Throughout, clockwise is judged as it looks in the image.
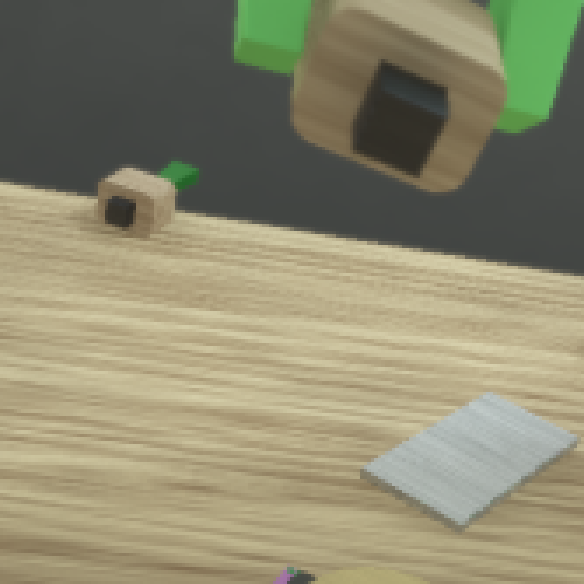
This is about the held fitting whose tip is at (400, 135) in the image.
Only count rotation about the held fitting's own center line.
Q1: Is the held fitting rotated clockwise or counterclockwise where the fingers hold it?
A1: Clockwise
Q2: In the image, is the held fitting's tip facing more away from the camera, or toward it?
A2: Toward
